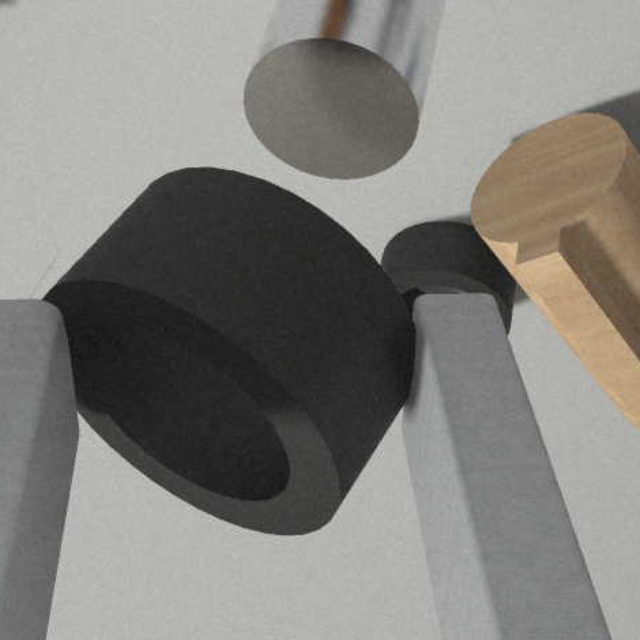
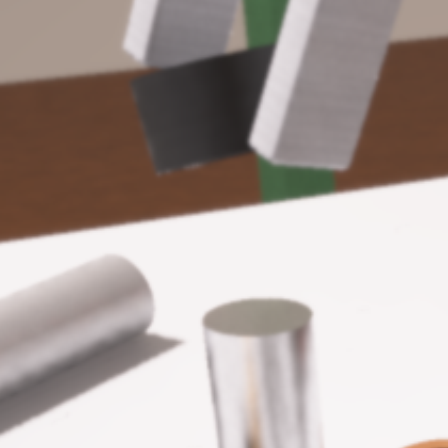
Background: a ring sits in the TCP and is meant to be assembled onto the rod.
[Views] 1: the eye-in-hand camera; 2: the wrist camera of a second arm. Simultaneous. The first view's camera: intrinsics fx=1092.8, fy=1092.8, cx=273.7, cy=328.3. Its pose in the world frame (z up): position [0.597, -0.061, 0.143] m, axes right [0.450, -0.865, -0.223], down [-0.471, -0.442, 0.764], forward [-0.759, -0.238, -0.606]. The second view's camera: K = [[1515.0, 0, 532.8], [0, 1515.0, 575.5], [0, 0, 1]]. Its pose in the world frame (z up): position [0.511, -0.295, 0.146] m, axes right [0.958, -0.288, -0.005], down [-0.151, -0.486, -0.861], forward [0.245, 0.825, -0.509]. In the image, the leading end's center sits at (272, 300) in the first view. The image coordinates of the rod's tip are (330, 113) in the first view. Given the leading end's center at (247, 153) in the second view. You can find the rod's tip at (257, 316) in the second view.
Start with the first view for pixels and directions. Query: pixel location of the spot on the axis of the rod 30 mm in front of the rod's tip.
(252, 372)

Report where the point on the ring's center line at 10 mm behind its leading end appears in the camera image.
(201, 391)

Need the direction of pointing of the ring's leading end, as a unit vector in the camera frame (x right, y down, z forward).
[0.51, -0.67, 0.53]

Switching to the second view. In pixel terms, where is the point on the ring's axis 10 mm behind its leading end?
(227, 80)

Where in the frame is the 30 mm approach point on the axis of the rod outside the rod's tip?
(236, 108)

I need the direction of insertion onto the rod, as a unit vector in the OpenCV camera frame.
[0.01, 0.86, 0.51]

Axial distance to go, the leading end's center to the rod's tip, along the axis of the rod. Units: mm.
23.7 mm

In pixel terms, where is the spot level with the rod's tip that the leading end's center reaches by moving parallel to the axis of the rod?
(263, 314)

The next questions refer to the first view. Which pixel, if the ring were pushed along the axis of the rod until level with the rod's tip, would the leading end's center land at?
(330, 104)

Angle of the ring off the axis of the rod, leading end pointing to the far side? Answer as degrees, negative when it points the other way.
-3

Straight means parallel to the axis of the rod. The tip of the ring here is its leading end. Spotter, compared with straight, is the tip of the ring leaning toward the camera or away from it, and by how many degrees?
Toward the camera, 3°

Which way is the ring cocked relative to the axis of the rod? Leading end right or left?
Right

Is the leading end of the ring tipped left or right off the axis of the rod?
Right

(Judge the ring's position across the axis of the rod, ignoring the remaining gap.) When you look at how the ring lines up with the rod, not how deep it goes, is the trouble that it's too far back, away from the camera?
No

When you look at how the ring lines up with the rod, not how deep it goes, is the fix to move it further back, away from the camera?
Yes
